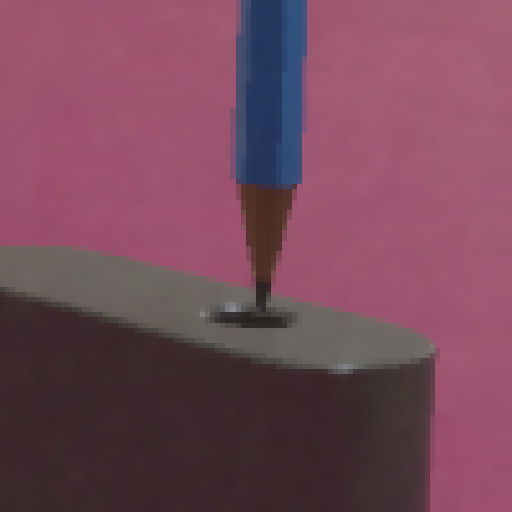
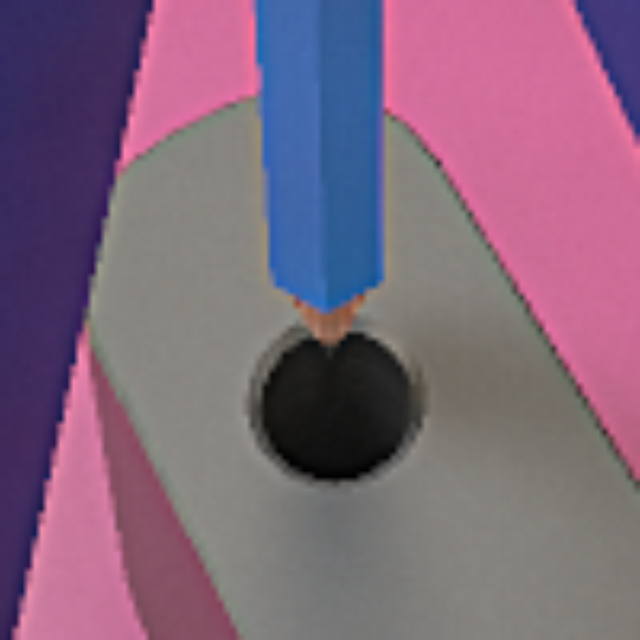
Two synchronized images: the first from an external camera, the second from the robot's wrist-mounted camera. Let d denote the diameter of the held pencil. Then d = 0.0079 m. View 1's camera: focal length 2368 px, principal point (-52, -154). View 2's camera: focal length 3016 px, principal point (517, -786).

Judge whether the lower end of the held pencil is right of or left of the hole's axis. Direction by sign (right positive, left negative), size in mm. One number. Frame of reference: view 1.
1.4
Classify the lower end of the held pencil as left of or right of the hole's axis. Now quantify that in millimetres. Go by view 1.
Right, 1.4 mm
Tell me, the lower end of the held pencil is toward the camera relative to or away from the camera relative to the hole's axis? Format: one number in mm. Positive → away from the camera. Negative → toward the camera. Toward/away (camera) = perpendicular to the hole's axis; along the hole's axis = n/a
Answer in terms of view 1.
-2.5
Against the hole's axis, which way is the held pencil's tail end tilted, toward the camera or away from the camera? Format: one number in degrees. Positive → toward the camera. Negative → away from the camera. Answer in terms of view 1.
-1.1
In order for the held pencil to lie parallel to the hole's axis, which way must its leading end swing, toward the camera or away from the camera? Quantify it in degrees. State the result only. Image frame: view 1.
Away, 1.1 deg
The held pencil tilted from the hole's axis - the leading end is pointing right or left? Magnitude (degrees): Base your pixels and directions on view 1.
Right, 0.6 deg
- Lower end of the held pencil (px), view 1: (262, 310)
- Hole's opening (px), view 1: (249, 315)
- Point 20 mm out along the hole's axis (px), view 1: (257, 140)
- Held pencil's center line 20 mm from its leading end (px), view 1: (268, 133)
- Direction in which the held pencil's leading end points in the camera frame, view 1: [-0.03, 1.00, 0.01]
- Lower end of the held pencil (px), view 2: (330, 348)
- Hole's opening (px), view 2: (336, 399)
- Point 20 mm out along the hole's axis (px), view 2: (331, 260)
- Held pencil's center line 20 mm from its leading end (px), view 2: (326, 212)
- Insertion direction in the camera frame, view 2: [-0.03, 0.70, 0.71]
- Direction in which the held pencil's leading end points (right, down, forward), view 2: [-0.03, 0.69, 0.73]
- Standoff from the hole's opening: 1.3 mm
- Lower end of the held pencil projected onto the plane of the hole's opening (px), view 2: (330, 357)
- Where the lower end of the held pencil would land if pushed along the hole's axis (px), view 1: (261, 321)
